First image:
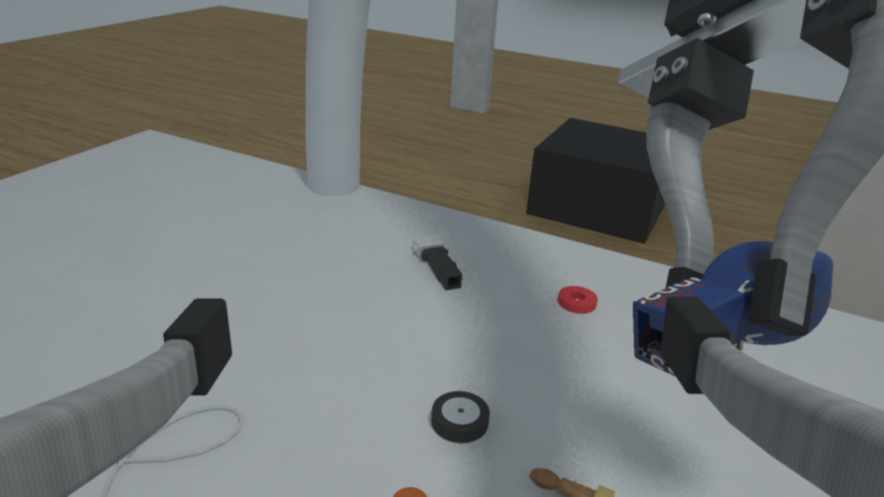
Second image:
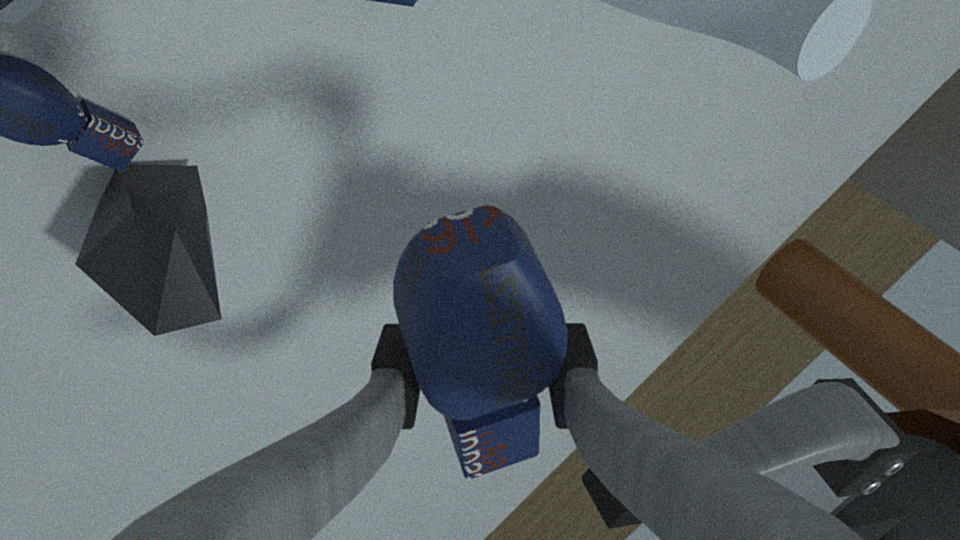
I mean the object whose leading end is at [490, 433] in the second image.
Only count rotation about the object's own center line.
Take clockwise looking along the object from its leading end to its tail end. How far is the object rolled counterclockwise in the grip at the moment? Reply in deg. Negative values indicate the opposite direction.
-19

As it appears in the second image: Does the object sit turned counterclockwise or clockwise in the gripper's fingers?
Counterclockwise

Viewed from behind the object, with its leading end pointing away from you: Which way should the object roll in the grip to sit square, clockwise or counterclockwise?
Clockwise
